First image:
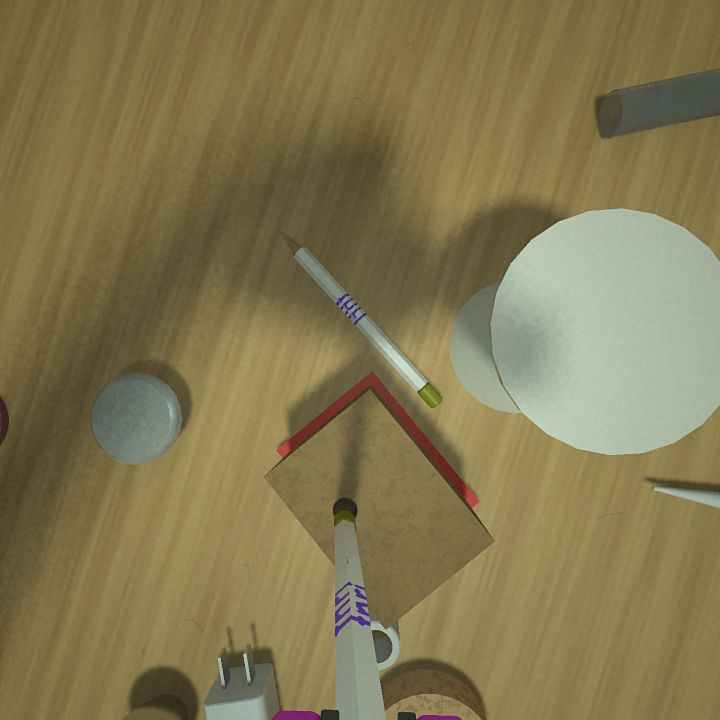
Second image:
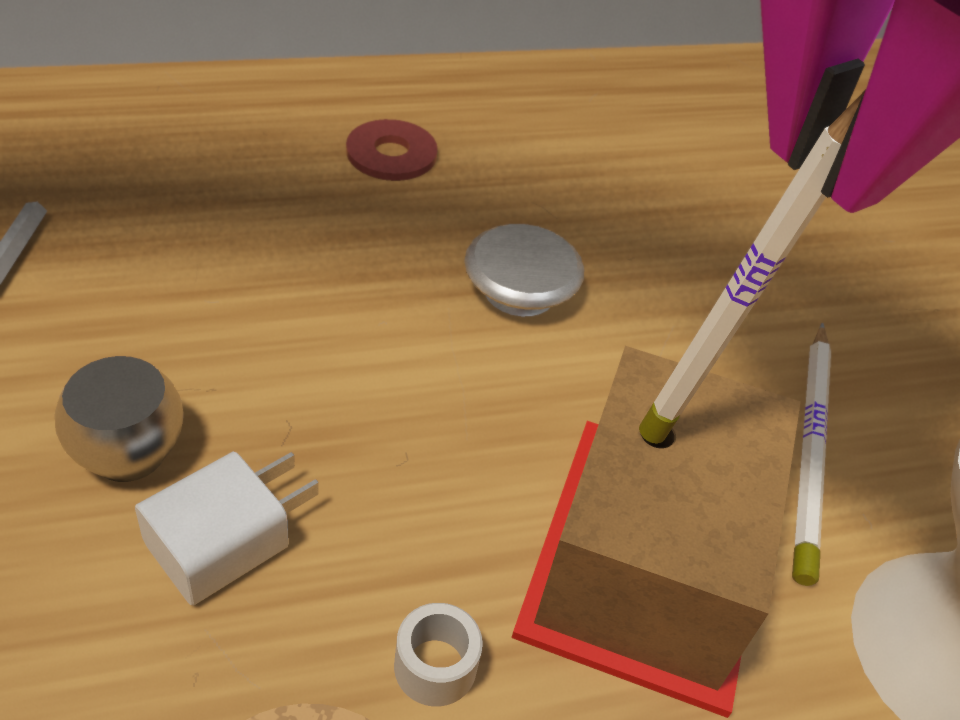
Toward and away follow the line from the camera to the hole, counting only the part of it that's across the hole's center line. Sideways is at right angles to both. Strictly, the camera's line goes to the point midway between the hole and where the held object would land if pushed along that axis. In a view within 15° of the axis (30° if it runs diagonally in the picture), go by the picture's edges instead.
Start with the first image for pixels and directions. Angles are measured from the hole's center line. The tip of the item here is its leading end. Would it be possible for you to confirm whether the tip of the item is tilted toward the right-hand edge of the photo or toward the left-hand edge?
It is tilted toward the left-hand edge.

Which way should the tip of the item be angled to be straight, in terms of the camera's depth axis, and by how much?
Toward the camera, 6.3°

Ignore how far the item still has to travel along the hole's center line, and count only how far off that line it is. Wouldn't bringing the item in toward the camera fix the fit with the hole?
Yes

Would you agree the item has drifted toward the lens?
No
